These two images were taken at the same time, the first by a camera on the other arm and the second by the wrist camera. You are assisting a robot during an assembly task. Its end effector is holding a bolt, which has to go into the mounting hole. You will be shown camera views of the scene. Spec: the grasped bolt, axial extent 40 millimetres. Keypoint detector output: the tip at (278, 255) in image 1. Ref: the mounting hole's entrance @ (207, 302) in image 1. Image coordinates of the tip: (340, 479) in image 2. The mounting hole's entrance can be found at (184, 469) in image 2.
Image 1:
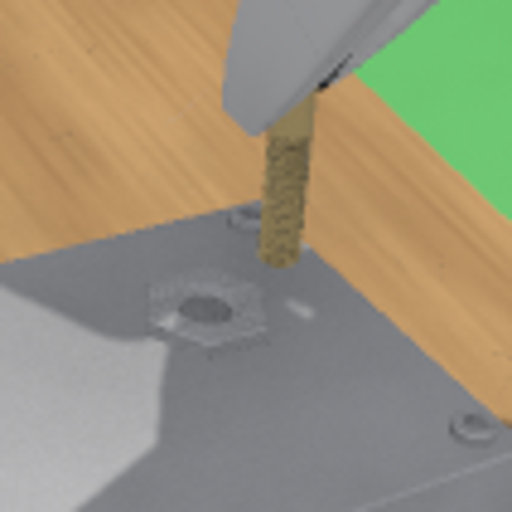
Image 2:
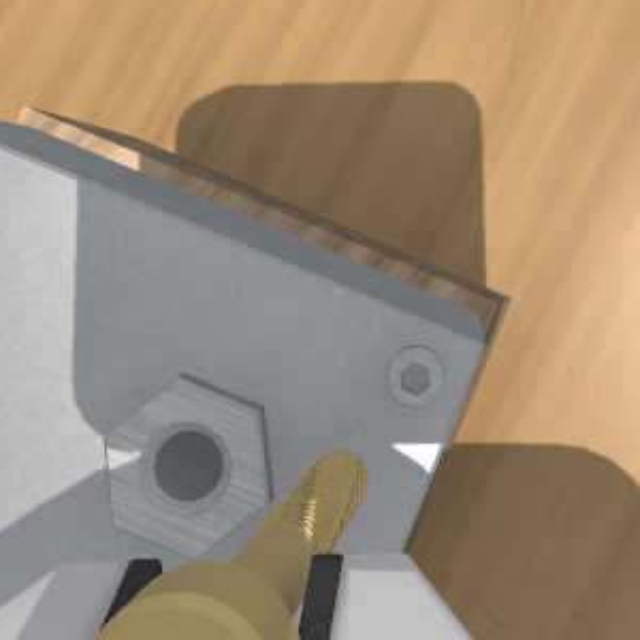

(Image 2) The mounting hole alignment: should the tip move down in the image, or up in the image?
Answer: up
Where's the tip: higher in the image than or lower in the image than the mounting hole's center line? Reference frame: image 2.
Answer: lower
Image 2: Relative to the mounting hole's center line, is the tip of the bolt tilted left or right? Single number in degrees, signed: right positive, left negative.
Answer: 5
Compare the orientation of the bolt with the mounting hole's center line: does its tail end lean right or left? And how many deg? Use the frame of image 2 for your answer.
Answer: 5° left
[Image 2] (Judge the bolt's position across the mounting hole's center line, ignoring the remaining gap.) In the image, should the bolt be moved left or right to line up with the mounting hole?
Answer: Left
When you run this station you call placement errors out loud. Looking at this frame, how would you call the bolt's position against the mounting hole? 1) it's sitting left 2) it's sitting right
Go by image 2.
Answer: 2
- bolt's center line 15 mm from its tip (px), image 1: (287, 164)
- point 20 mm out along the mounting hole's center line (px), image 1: (225, 171)
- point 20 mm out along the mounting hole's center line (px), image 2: (102, 548)
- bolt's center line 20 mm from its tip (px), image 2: (282, 559)
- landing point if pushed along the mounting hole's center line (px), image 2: (341, 478)
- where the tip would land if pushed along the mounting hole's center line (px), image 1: (278, 257)
